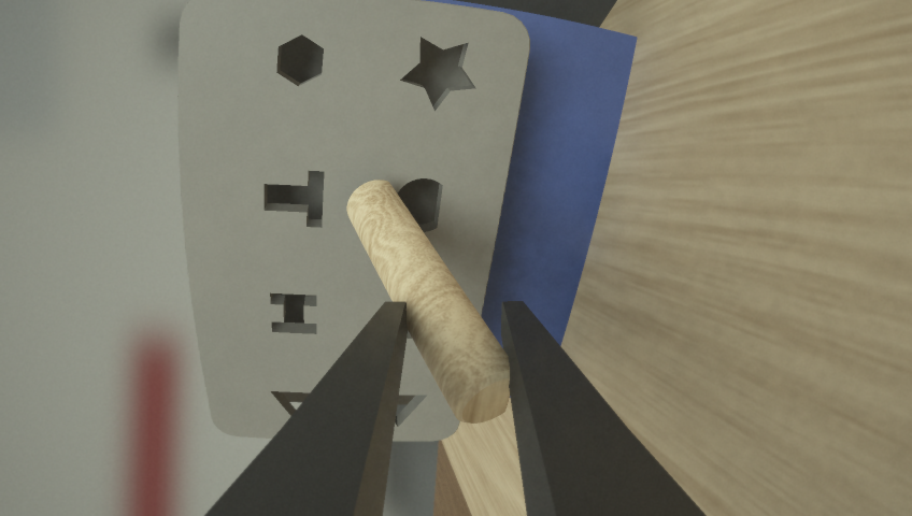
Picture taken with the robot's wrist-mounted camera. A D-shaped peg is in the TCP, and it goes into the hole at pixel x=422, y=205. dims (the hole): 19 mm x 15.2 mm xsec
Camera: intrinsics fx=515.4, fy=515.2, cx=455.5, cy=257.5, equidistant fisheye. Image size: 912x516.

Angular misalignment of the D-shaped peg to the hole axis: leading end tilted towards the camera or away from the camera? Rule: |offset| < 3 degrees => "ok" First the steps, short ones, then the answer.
Leading end at (372, 202)
50 mm back along its center line: (438, 311)
If it were straight, that would be at (378, 282)
The difference has a component of 48.0 px away from the camera
At about 3.64 px/mm, that's 48.0 / 3.64 = 13.2 mm
Its back end leans asin(13.2 / 50) = 15° that way, so its leading end points towards the camera
Answer: Towards

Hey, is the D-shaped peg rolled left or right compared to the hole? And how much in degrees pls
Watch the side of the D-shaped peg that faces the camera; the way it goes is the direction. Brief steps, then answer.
Across its leading end, its midline runs from (355, 205) to (389, 198)
Matched to the hole, that would run from (355, 203) to (389, 200)
So it's rolled about 7° left
Answer: Left, 7 degrees

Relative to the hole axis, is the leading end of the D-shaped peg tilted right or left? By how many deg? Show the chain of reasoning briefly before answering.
Leading end at (372, 202)
50 mm back along its center line: (438, 311)
If it were straight, that would be at (378, 282)
The difference has a component of 51.8 px right
At about 4.28 px/mm, that's 51.8 / 4.28 = 12.1 mm
Its back end leans asin(12.1 / 50) = 14° that way, so its leading end points left
Answer: Left, 14 degrees

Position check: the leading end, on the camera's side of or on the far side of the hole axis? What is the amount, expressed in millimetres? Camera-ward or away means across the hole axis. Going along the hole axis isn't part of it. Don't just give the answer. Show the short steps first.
Leading end at (372, 202), hole at (422, 205)
Gap along the axis ≈ 5.6 mm
Pushed straight in, it lands at (372, 196)
Its miss has a component of 19.5 px towards the camera
Scale that way ≈ 2.87 px/mm
Offset = 19.5 / 2.87 = 6.8 mm
Answer: Camera's side, 6.8 mm
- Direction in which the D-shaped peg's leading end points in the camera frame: [-0.43, -0.61, 0.67]
